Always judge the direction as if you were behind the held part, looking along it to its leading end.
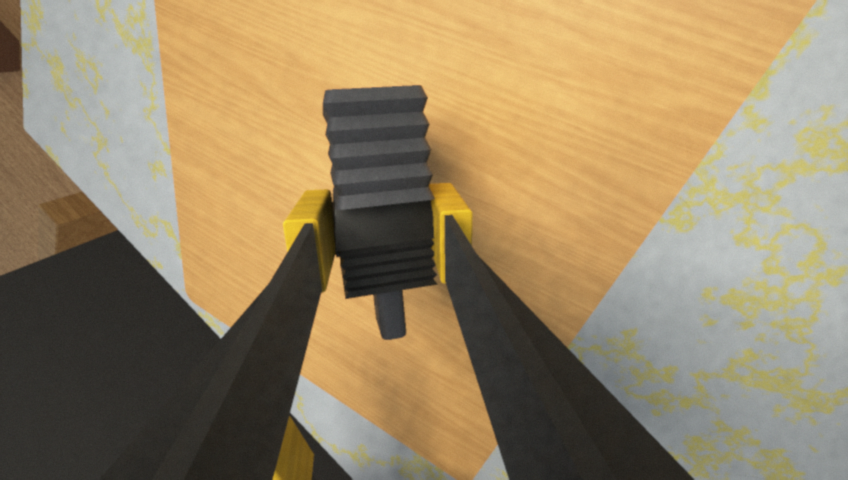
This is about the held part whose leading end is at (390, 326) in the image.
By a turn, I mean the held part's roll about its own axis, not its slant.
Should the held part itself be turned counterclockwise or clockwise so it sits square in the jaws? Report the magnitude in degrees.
8° clockwise
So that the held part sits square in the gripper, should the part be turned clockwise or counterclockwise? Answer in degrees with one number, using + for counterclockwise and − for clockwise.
-8
